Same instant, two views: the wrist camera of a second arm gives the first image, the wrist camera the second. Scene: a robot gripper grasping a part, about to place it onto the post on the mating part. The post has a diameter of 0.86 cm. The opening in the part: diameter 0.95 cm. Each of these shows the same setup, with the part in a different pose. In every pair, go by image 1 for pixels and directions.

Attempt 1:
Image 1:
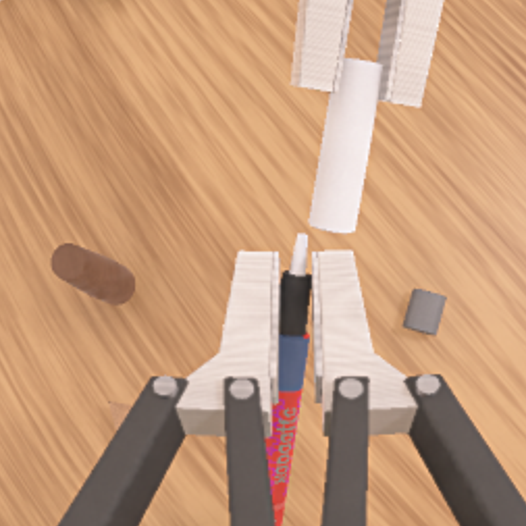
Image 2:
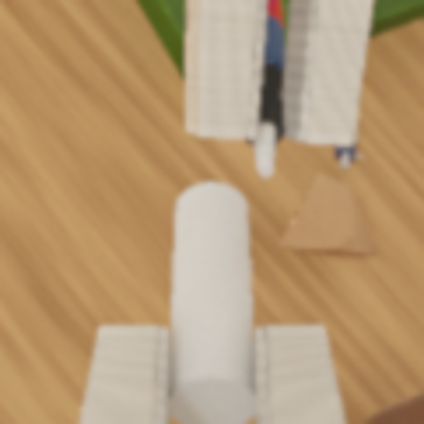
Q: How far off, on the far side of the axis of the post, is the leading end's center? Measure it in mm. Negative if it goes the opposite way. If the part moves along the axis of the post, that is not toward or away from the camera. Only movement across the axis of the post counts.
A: 9.8
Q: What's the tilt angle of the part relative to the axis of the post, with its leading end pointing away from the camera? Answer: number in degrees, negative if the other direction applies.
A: 7
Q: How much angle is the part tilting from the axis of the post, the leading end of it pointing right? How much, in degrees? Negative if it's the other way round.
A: -2

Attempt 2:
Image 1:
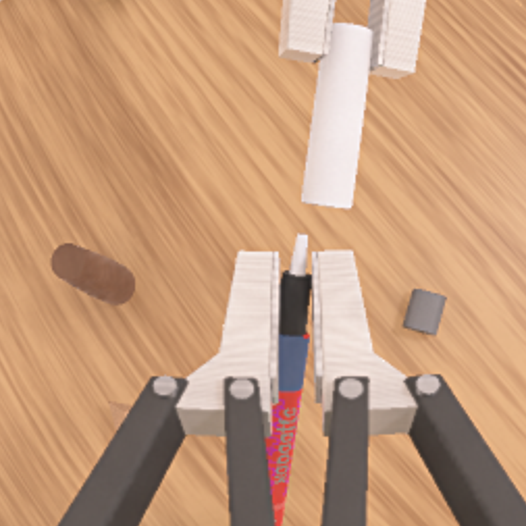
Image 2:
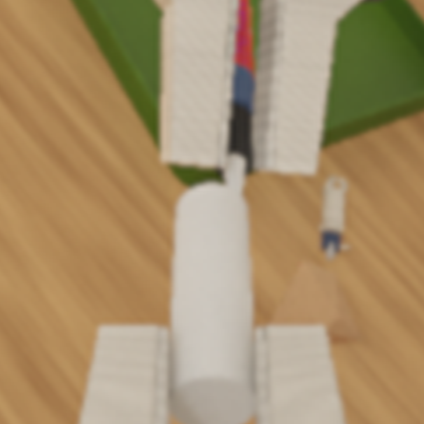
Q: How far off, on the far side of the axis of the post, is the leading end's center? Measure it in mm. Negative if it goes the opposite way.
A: -1.6
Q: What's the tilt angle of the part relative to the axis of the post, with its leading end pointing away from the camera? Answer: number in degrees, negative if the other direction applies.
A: 0
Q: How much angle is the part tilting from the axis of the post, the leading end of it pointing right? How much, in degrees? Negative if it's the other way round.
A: 0

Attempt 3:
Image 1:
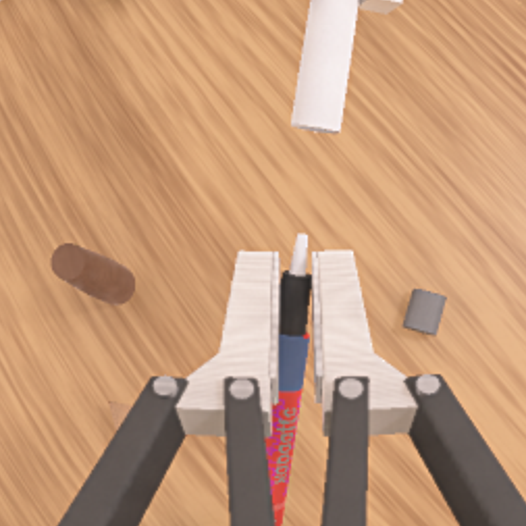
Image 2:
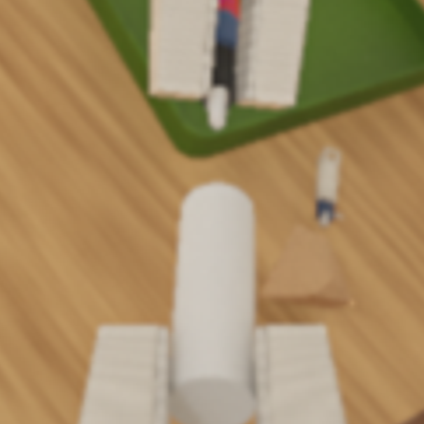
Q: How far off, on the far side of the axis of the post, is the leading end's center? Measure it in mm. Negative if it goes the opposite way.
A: 1.3
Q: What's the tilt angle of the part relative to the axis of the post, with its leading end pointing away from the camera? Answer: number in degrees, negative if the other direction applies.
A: 0
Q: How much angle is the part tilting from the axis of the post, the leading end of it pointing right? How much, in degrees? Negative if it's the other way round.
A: -1

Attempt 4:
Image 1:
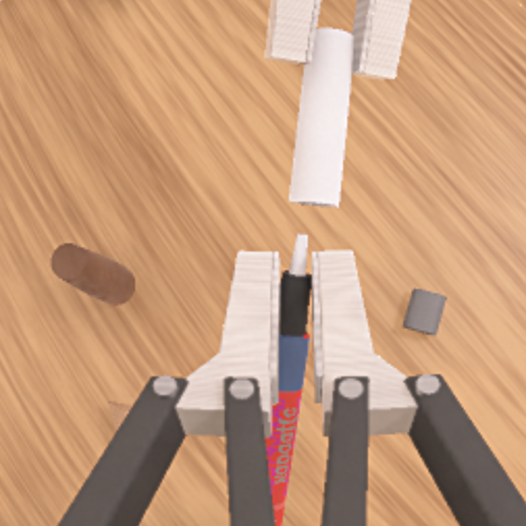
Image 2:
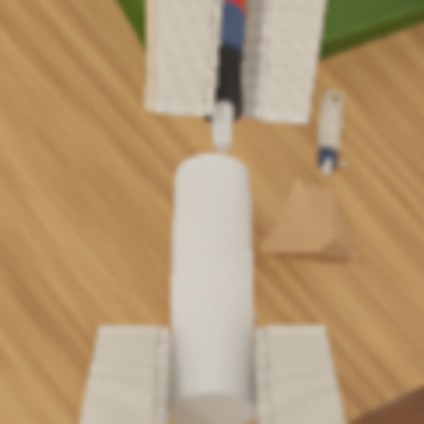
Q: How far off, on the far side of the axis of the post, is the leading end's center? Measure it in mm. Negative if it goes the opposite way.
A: 0.3
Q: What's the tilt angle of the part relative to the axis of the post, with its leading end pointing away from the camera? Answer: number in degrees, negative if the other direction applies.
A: -7
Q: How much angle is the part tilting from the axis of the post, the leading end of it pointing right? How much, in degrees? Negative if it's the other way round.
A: 2

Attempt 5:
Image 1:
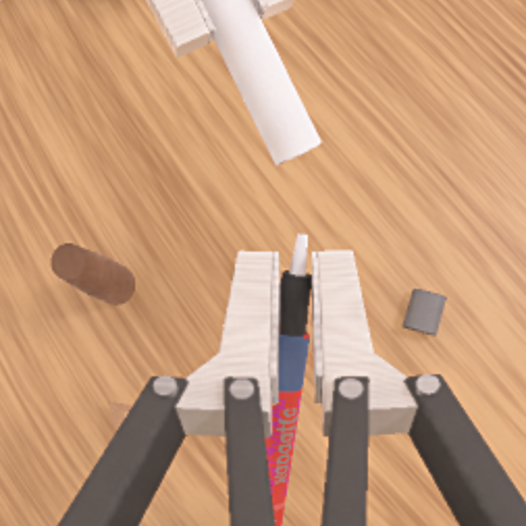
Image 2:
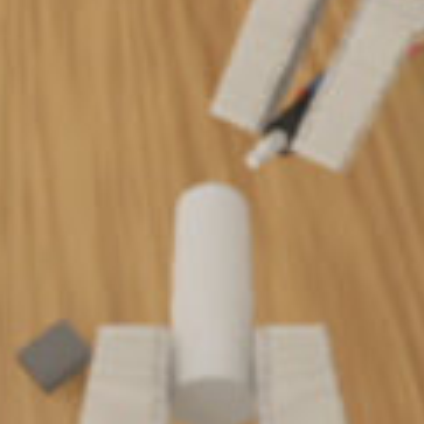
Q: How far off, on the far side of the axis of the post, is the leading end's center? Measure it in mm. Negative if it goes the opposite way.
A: -2.2
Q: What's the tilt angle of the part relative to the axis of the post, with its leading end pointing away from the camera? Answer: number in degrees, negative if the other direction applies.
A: 5
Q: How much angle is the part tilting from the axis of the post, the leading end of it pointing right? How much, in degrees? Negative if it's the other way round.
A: 34
